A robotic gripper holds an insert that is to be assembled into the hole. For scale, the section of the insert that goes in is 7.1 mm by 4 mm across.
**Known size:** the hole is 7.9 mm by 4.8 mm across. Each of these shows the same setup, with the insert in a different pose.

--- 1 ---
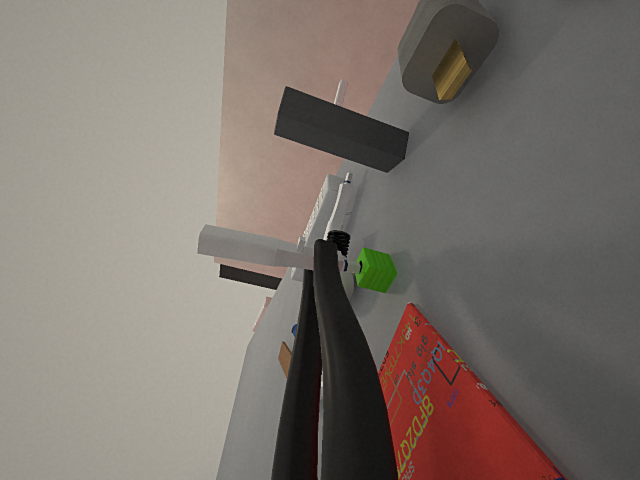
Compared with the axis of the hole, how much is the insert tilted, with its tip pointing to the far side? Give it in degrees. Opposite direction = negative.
-1
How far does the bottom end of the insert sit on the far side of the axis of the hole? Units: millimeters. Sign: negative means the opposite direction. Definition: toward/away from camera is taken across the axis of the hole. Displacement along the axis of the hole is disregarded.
1
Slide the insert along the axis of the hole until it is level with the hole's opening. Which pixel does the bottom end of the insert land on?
[359, 267]

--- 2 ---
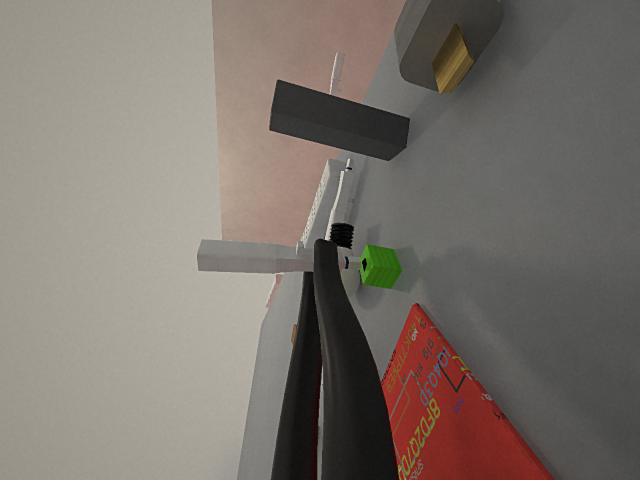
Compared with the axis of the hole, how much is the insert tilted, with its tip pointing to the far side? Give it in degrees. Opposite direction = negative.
-1
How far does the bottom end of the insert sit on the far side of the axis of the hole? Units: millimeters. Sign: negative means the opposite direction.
2
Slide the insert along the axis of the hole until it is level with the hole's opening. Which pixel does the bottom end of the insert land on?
[363, 263]

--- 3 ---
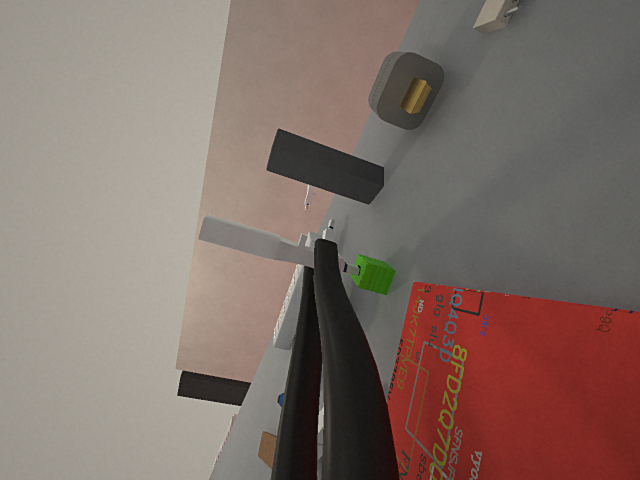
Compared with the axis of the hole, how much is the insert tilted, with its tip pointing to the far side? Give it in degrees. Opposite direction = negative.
0
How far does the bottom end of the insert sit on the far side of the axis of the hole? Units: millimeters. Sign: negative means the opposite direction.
0
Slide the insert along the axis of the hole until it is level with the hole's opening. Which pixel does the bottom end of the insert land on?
[357, 270]

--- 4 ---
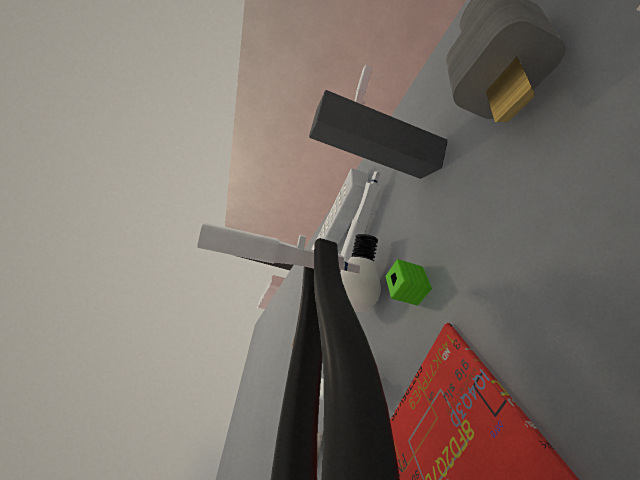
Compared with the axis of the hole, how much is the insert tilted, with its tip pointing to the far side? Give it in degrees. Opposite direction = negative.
0
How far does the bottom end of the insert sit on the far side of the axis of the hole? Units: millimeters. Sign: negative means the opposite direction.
4
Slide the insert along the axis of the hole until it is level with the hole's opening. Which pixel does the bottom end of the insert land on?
[390, 277]

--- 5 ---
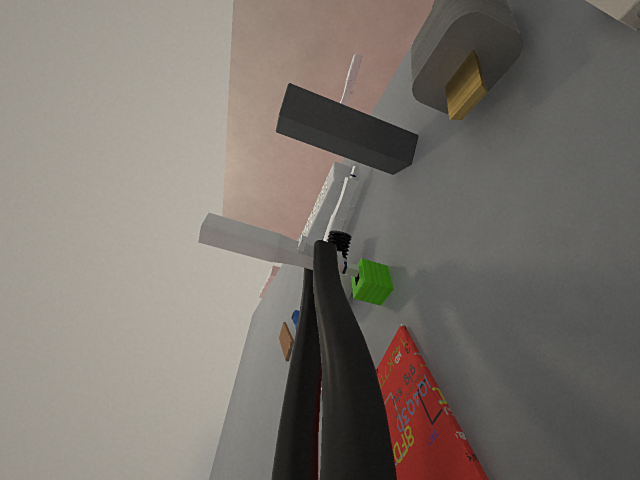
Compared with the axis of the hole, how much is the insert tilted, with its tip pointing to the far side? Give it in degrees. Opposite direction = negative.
0
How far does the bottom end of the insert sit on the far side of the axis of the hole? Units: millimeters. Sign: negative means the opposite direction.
2
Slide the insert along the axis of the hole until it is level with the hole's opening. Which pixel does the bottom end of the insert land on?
[357, 270]

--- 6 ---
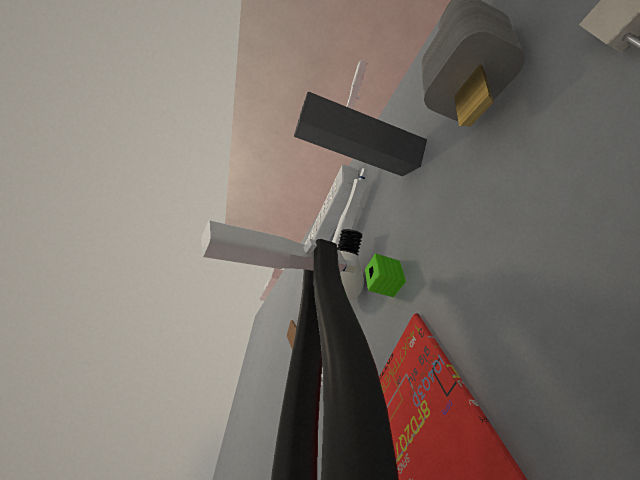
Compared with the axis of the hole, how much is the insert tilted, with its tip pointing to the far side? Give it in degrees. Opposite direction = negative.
21
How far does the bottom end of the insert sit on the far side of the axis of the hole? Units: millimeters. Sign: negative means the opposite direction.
0
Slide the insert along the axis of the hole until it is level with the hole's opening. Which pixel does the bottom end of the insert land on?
[371, 271]

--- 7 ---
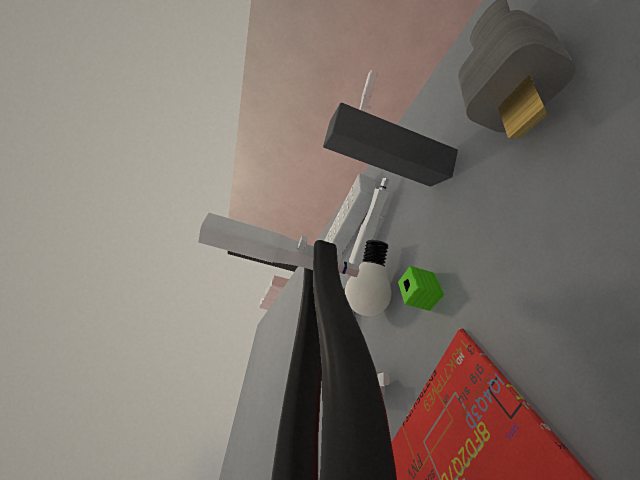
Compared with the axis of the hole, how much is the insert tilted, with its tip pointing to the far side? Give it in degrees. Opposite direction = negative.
0
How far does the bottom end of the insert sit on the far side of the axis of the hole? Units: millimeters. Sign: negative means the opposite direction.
0
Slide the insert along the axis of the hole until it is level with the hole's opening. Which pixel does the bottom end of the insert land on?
[407, 284]

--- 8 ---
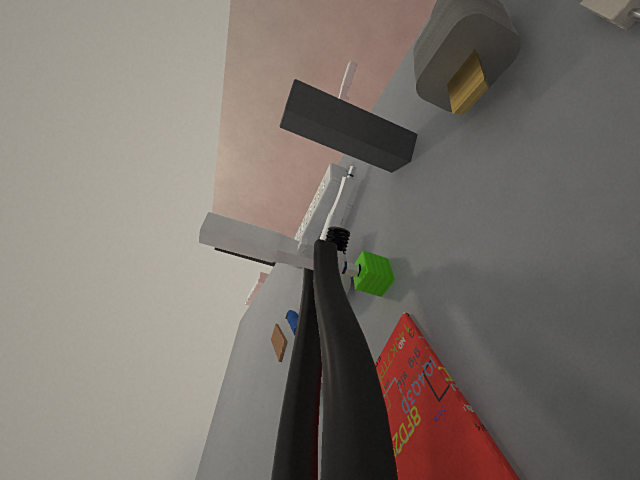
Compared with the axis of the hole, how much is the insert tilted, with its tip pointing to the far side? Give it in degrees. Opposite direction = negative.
-2
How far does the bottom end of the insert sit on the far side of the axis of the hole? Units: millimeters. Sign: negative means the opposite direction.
-1
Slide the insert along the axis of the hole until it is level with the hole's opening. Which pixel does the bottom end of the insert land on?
[359, 270]
